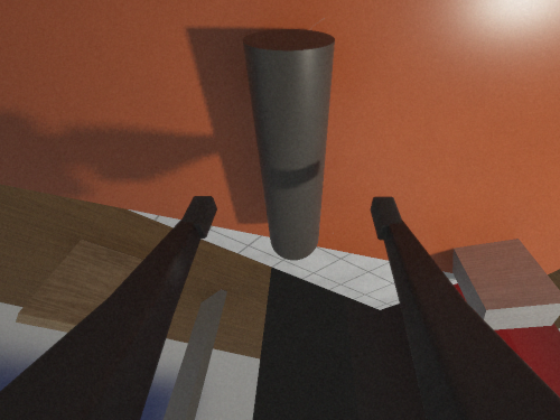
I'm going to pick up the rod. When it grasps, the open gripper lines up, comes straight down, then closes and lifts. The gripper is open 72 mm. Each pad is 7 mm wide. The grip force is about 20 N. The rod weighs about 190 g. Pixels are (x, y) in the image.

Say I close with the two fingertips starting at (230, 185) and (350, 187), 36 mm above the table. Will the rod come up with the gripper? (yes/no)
no
